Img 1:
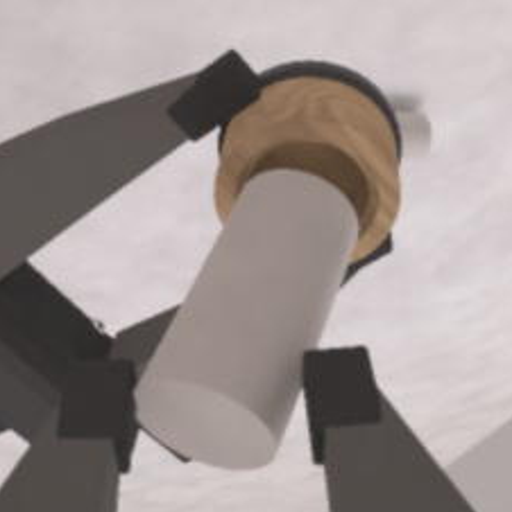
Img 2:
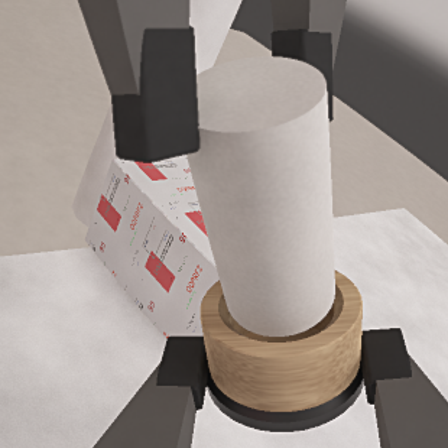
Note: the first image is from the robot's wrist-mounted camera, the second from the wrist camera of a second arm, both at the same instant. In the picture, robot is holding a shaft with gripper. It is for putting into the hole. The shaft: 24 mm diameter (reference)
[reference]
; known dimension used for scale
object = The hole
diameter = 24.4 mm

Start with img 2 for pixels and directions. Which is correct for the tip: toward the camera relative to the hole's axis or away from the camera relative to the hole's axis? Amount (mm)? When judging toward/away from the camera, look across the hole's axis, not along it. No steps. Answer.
toward, 2.1 mm
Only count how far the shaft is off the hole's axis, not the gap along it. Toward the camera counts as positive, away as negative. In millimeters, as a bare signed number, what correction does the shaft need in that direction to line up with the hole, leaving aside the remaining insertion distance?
-2.1
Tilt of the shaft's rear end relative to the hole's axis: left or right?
left
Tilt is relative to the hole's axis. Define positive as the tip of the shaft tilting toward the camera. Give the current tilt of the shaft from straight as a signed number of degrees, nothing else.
-16
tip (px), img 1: (297, 218)
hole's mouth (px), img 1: (306, 200)
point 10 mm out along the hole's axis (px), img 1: (305, 230)
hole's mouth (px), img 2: (280, 301)
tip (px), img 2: (280, 291)
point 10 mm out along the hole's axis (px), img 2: (278, 264)
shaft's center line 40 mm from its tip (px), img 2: (256, 138)
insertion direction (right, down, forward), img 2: [0.06, 0.92, 0.40]
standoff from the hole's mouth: 4.3 mm
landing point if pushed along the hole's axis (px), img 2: (281, 307)
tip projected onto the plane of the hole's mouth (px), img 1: (298, 205)
